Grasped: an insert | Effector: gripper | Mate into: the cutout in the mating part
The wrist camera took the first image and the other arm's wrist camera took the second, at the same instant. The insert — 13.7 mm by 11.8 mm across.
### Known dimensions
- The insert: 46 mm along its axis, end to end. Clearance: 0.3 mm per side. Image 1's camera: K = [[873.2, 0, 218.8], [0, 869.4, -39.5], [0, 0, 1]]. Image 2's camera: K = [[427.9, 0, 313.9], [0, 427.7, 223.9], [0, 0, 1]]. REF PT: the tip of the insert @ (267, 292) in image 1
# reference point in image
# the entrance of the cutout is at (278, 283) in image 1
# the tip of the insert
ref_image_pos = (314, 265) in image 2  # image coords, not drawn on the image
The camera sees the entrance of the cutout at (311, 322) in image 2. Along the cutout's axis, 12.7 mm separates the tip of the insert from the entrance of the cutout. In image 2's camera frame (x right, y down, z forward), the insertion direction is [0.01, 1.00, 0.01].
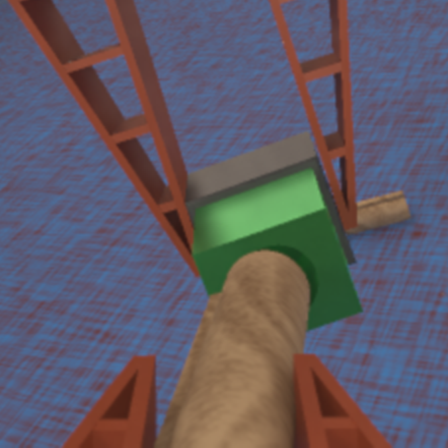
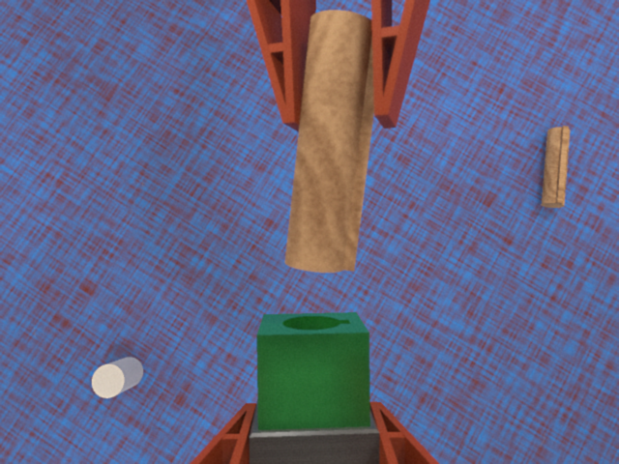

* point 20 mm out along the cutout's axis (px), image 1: (288, 355)
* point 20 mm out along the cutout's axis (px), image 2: (310, 228)
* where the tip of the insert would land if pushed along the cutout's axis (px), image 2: (315, 329)
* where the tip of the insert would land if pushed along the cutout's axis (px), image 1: (262, 252)

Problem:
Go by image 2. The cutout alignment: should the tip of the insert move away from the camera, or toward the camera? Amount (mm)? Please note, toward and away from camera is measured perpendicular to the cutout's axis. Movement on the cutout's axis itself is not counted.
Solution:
5.5 mm away

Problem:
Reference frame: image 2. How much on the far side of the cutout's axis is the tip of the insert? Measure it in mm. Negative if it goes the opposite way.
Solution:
-5.5

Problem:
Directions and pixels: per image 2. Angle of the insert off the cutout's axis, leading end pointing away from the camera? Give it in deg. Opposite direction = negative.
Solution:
6

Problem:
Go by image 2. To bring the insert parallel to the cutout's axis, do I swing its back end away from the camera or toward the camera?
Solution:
away

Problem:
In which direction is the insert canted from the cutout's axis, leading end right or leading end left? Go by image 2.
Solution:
left

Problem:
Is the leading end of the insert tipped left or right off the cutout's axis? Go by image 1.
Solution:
right

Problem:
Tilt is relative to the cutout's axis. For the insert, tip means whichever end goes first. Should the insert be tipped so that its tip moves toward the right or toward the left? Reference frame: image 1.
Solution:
Its tip should move toward the left.
